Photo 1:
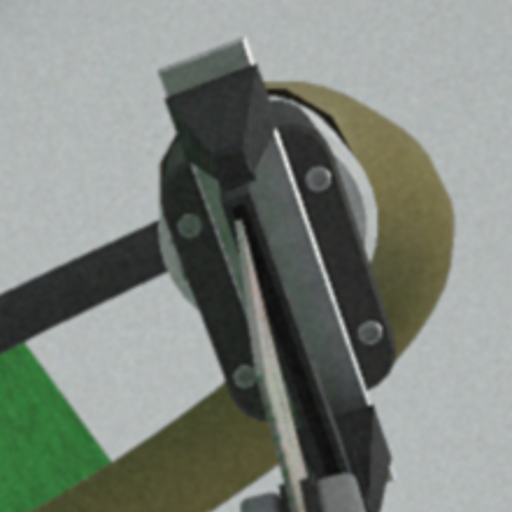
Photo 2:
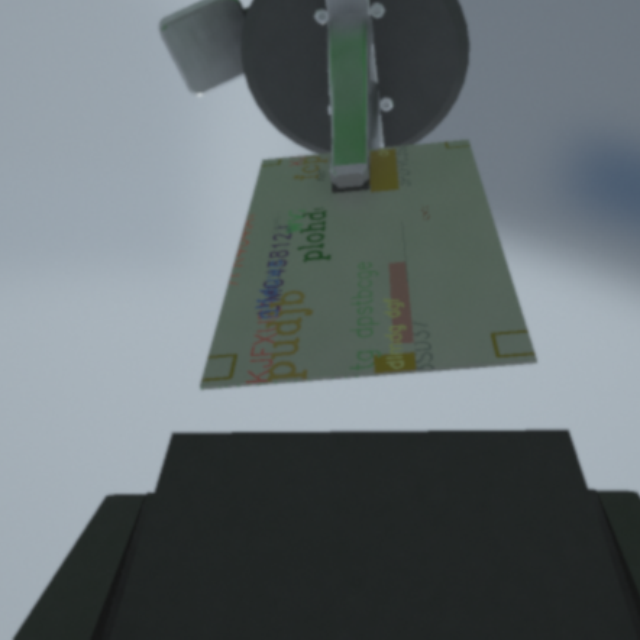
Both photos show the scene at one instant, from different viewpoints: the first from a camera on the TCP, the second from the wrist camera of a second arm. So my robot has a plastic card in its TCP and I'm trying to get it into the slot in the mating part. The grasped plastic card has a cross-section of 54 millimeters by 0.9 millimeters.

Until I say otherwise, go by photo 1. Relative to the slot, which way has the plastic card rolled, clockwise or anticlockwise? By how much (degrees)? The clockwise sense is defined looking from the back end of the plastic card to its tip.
clockwise, 5 deg
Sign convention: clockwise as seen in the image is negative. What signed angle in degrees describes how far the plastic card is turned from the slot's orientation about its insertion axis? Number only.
-5
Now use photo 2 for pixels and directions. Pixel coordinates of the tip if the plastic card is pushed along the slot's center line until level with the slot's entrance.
[366, 428]
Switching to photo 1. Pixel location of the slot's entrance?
[294, 364]
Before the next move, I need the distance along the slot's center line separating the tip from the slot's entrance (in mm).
11.3 mm
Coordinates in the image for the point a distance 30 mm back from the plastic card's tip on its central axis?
[292, 449]
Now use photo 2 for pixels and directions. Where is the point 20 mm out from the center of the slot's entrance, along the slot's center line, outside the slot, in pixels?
[368, 353]
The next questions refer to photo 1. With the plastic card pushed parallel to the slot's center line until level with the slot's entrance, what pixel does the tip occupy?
[277, 368]
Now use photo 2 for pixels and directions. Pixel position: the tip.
[366, 375]
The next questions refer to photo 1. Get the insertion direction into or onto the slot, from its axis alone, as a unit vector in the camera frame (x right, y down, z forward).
[0.02, -0.32, 0.95]
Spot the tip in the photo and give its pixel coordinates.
[281, 387]
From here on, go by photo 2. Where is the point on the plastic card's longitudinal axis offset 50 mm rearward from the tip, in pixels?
[365, 219]
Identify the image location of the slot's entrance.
[369, 442]
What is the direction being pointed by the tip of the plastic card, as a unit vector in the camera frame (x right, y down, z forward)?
[-0.01, 0.48, -0.88]
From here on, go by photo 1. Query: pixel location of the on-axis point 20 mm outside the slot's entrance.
[303, 400]
